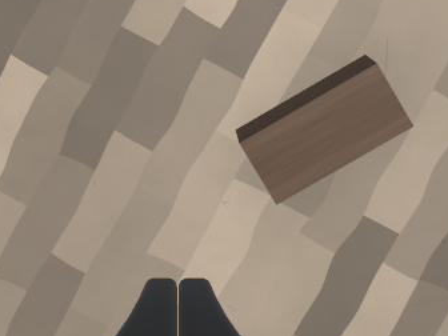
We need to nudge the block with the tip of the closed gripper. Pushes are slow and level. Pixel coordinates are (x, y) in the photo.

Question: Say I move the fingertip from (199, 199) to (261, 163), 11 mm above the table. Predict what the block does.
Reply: It slides along with almost no turn.
